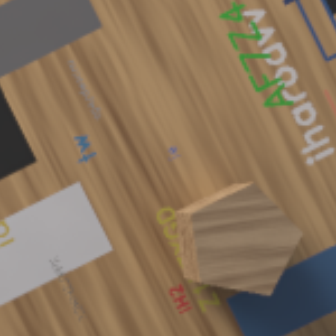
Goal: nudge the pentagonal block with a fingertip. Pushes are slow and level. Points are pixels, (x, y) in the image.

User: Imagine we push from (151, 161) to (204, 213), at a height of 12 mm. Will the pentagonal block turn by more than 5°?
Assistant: No
